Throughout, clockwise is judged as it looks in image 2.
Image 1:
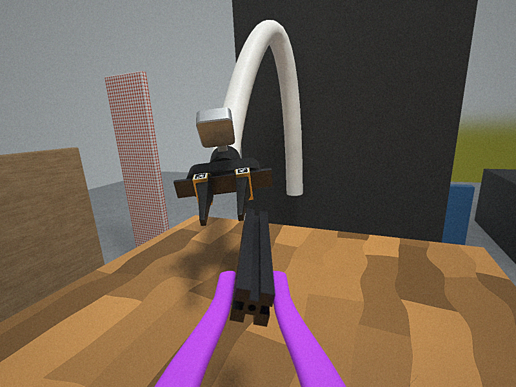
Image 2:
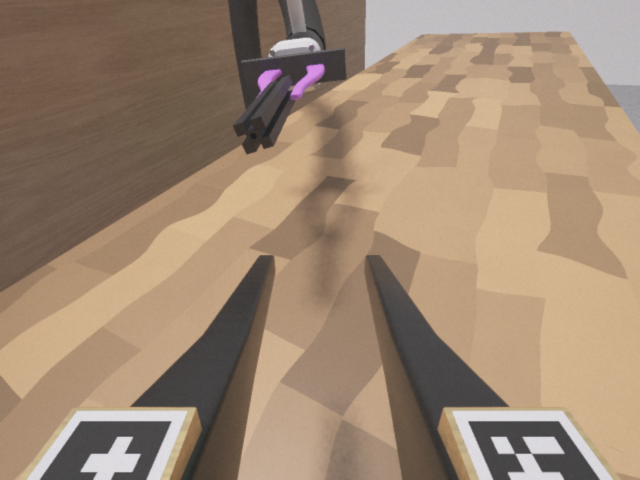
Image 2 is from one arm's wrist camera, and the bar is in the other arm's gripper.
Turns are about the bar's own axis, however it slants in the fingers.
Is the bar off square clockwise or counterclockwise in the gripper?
counterclockwise

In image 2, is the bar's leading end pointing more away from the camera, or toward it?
toward

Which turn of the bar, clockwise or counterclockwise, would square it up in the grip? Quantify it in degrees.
clockwise, 12°
